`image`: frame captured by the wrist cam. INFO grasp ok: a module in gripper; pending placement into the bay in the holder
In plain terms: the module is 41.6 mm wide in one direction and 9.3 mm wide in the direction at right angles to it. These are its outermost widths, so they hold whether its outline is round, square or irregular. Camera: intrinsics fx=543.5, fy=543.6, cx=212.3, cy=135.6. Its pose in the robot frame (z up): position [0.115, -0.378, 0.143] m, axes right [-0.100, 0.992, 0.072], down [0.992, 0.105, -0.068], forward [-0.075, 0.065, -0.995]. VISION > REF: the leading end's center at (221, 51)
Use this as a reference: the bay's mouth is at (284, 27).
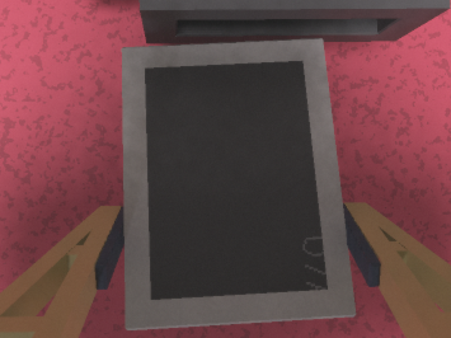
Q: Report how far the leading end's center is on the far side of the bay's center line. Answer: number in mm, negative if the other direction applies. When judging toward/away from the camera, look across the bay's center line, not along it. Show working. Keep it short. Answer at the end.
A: Leading end at (221, 51), bay at (284, 27)
Gap along the axis ≈ 3.6 mm
Pushed straight in, it lands at (221, 34)
Its miss has a component of 3.9 px to the far side
Scale that way ≈ 1.21 px/mm
Offset = 3.9 / 1.21 = 3.2 mm
Answer: 3.2
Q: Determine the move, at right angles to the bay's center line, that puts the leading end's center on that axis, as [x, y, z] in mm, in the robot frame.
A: [-1.6, 12.5, 5.2]
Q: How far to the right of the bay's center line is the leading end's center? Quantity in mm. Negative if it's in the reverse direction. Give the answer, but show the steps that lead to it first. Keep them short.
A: Leading end at (221, 51), bay at (284, 27)
Gap along the axis ≈ 3.6 mm
Pushed straight in, it lands at (221, 34)
Its miss has a component of 63.0 px left
Scale that way ≈ 4.75 px/mm
Offset = 63.0 / 4.75 = 13.3 mm
Answer: -13.3
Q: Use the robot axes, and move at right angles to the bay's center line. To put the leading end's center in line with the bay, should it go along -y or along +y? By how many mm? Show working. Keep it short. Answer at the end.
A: Move right ≈ 13.3 mm, along [-0.13, 0.98, 0.15]
Move to the far side ≈ -3.2 mm, along [-0.02, 0.15, -0.99]
y: 13.3 × 0.98 + -3.2 × 0.15 = 12.6 mm
Answer: 12.6 mm +y
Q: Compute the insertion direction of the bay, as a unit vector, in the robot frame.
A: [-0.99, -0.13, 0.00]
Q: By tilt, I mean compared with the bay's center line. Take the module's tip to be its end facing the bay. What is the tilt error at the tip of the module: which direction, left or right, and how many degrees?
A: Left, 3°
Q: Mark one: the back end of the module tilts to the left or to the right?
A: right
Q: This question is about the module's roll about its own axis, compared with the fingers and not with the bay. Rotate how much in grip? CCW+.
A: +2°
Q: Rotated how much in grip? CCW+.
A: -2°
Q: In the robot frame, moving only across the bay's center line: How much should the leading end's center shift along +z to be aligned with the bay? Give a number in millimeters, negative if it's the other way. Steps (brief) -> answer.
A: Move right ≈ 13.3 mm, along [-0.13, 0.98, 0.15]
Move to the far side ≈ -3.2 mm, along [-0.02, 0.15, -0.99]
z: 13.3 × 0.15 + -3.2 × -0.99 = 5.2 mm
Answer: 5.2
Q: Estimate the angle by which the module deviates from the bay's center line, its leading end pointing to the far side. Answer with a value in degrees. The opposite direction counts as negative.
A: 11
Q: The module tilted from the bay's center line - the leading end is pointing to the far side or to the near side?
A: Far side
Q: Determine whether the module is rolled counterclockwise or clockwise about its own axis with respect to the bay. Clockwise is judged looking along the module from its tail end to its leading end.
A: Counterclockwise
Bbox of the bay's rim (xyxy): [177, 18, 400, 36]
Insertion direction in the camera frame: [-0.03, -1.00, 0.07]
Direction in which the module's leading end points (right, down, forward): [-0.06, -0.96, 0.26]
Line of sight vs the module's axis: 66°
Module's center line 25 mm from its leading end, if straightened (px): (225, 167)
